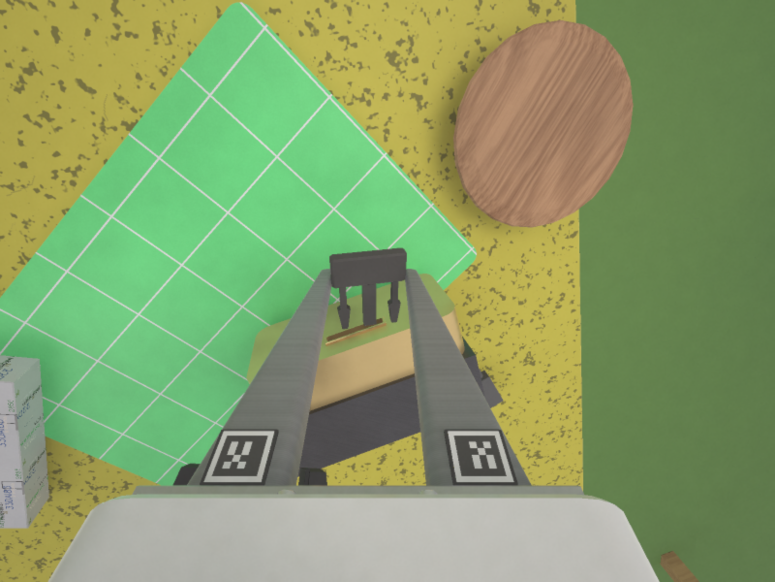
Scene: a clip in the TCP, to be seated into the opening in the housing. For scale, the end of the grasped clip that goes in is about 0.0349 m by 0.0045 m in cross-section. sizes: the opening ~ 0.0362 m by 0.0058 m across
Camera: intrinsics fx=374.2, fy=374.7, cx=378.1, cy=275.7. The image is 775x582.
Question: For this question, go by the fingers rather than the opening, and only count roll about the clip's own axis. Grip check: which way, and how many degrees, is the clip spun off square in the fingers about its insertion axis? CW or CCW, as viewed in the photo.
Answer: CCW 11°
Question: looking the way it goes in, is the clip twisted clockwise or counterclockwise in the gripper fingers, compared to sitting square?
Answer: counterclockwise
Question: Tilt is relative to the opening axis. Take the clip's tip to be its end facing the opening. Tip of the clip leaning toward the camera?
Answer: No
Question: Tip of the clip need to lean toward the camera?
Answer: Yes
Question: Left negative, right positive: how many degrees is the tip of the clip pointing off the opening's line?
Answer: -14°
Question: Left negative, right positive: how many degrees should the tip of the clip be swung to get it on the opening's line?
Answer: 14°
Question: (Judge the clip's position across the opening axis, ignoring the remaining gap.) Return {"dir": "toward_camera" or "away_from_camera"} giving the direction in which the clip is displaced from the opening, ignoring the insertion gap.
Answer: {"dir": "toward_camera"}
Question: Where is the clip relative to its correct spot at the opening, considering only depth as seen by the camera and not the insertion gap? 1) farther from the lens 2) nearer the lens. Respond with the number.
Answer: 2
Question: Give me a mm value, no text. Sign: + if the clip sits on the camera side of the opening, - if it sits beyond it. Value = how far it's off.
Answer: 16.1
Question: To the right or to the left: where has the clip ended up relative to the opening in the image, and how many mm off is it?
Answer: To the right, 9.4 mm
